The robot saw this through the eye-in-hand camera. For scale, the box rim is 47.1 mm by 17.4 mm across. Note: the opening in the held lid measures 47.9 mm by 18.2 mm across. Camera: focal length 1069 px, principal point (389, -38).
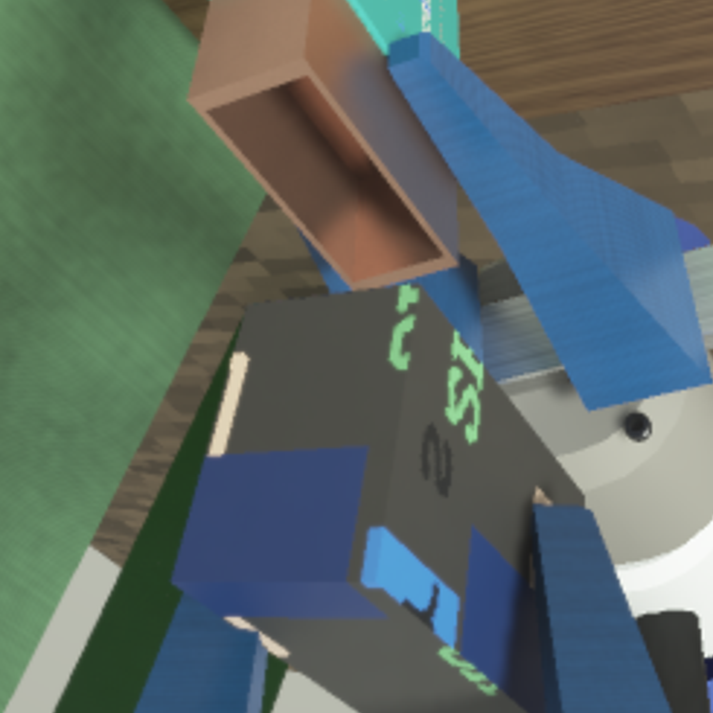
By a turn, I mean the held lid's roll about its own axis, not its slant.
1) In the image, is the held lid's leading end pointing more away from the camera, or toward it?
Away

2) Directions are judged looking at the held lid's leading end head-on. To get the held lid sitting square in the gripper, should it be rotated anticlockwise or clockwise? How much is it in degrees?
26° anticlockwise

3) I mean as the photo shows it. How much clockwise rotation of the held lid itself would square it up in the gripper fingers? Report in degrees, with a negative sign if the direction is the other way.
26
